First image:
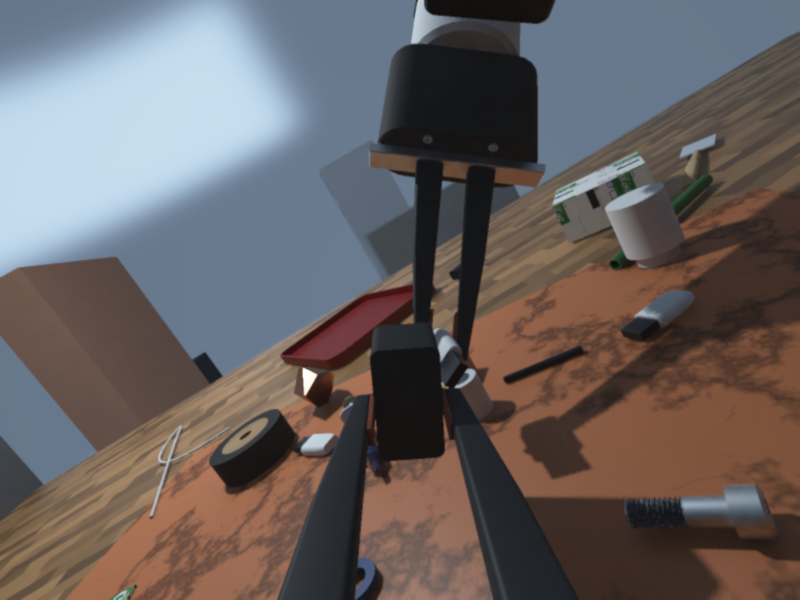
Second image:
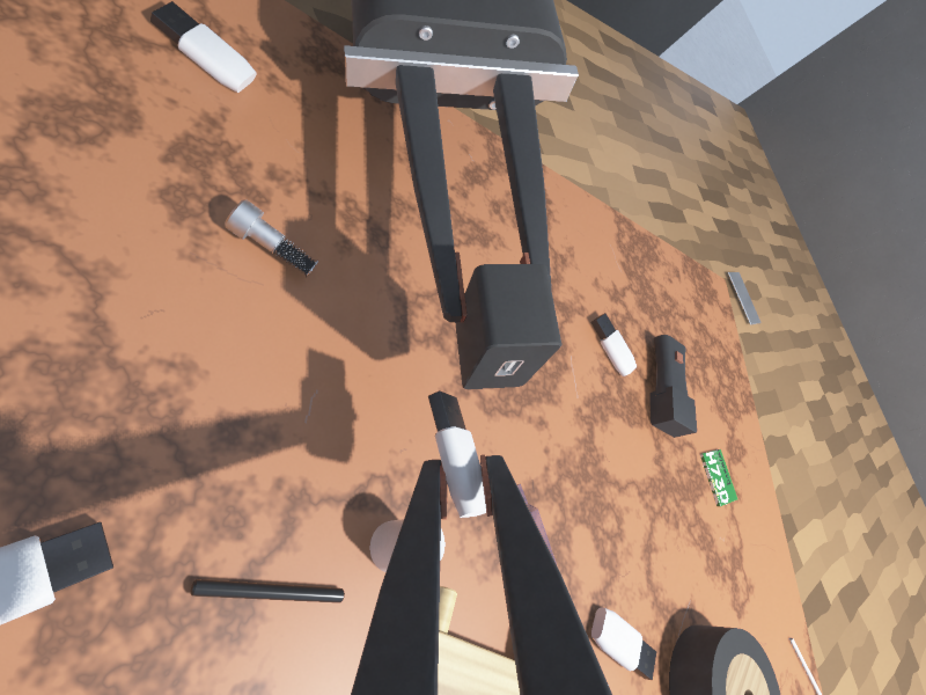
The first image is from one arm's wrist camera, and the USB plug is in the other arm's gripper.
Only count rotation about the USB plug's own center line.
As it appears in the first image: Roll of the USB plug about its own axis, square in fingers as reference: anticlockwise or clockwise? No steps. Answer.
Clockwise
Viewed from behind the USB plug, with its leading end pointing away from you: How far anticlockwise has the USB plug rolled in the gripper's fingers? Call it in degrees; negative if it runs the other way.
25
